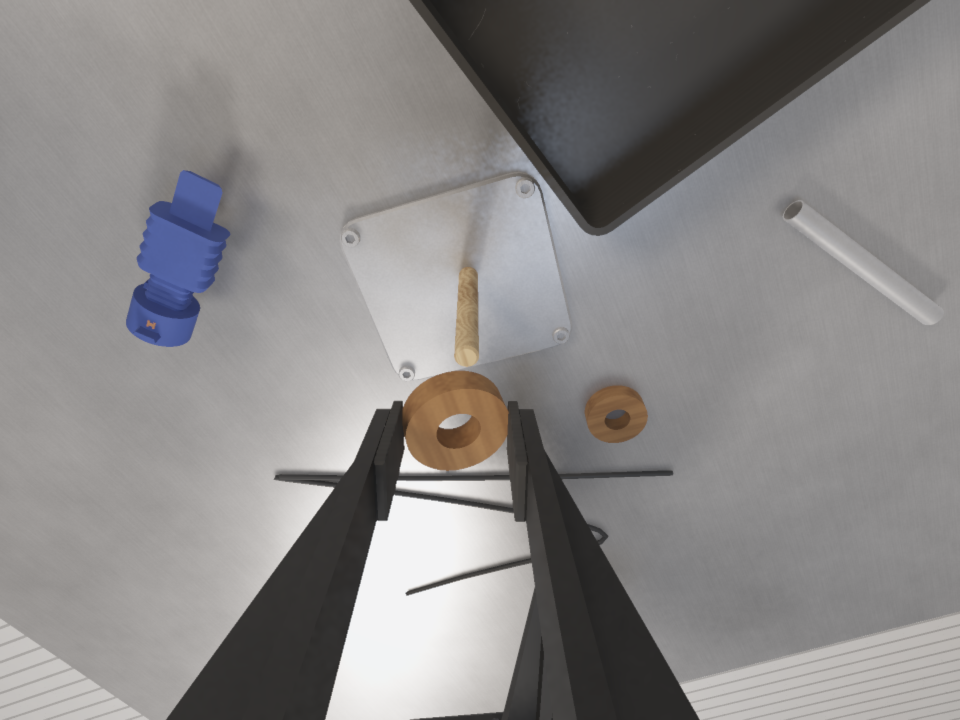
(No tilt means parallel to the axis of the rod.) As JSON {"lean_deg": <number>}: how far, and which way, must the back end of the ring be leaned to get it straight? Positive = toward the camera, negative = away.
{"lean_deg": 2.7}
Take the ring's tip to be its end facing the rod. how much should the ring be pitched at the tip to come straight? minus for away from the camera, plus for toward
-2.7°
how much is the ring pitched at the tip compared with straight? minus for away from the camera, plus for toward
+2.7°
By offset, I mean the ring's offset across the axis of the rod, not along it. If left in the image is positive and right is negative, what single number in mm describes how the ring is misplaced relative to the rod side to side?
+3 mm
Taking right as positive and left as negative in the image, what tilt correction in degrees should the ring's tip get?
13.7°
